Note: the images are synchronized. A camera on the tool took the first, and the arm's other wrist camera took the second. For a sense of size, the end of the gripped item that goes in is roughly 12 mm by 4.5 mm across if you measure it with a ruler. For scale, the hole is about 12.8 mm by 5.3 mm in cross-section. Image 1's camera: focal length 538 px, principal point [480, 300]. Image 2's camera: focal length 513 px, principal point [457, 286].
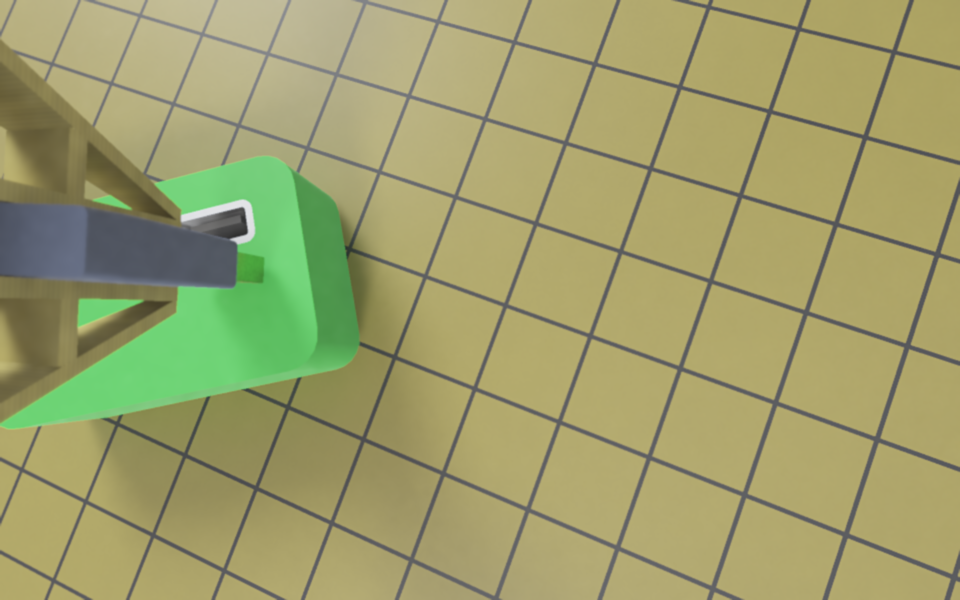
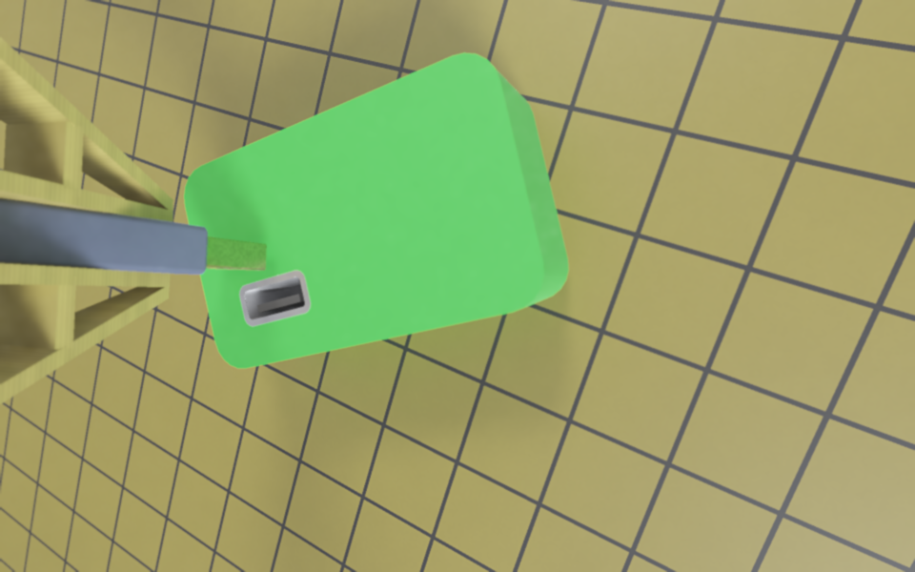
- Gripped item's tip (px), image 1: [229, 268]
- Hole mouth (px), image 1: [213, 228]
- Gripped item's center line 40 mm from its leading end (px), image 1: [13, 239]
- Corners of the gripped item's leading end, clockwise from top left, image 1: [195, 254], [265, 256], [264, 283], [194, 280]
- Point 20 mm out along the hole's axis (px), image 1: [121, 193]
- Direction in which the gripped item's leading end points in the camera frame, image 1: [0.04, 0.01, 1.00]
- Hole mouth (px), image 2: [274, 298]
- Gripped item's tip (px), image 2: [242, 257]
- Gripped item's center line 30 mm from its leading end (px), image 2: [36, 237]
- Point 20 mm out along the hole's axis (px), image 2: [171, 312]
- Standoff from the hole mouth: 0.002 m
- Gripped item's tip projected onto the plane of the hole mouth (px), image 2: [250, 256]
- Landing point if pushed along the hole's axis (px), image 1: [235, 270]
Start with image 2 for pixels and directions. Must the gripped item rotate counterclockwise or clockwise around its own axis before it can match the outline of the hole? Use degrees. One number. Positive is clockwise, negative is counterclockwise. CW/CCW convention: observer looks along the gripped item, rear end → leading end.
-14
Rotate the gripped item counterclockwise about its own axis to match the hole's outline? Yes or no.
Yes
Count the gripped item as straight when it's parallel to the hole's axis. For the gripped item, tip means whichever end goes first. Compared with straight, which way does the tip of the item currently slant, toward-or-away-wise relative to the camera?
Toward the camera
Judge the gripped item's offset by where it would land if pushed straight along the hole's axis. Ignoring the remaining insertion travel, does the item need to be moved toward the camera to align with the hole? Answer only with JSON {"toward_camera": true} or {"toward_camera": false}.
{"toward_camera": true}
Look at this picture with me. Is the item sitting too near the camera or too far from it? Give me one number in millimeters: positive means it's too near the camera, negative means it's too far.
-4 mm
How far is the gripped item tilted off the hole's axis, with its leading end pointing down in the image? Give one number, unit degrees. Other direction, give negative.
6
